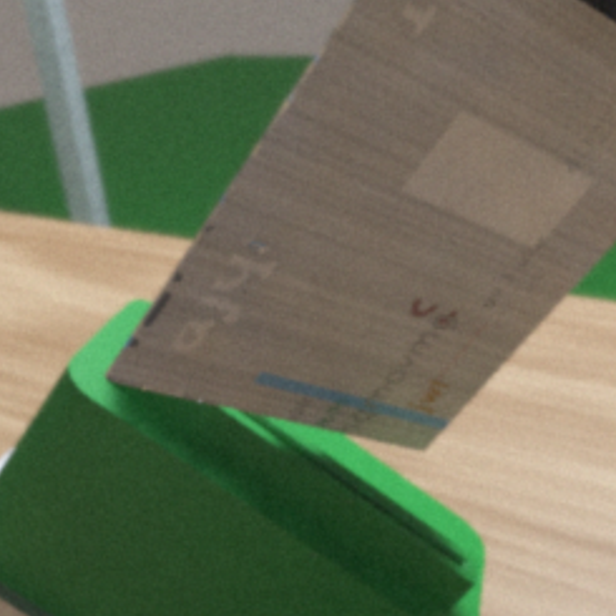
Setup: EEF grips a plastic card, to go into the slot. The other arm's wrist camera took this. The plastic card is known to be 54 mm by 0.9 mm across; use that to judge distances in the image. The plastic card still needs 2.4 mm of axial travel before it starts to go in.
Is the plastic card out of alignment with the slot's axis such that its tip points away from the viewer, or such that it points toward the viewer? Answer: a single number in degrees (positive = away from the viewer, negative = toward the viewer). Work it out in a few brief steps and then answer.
Tip at [281, 418]
50 mm back along its center line: [503, 141]
If it were straight, that would be at [504, 136]
The difference has a component of 3.8 px toward the viewer
At about 1.65 px/mm, that's 3.8 / 1.65 = 2.3 mm
Its tail end leans asin(2.3 / 50) = 3° that way, so its tip points away from the viewer
So: 3
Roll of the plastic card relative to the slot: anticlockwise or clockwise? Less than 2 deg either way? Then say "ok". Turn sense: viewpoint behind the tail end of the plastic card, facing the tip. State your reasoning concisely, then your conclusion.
Across its tip, its midline runs from [114, 380] to [415, 449]
Matched to the slot, that would run from [128, 311] to [426, 520]
So it's rolled about 35° anticlockwise
So: Anticlockwise
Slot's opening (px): [313, 458]
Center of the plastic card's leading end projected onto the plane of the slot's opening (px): [272, 430]
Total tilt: 3 deg
